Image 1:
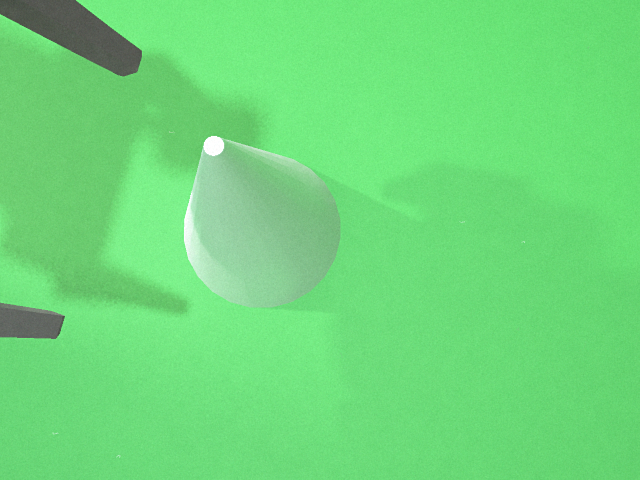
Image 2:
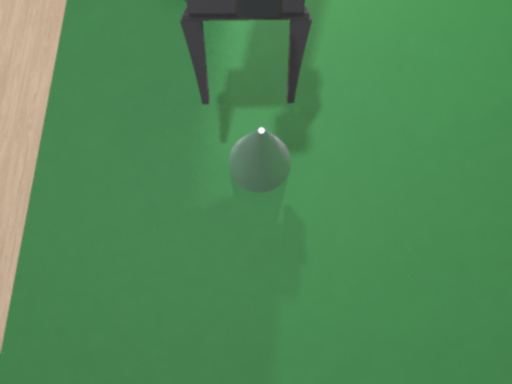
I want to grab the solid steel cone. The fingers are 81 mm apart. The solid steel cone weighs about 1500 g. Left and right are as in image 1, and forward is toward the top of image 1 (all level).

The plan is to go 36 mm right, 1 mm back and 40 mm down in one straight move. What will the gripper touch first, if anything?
Nothing
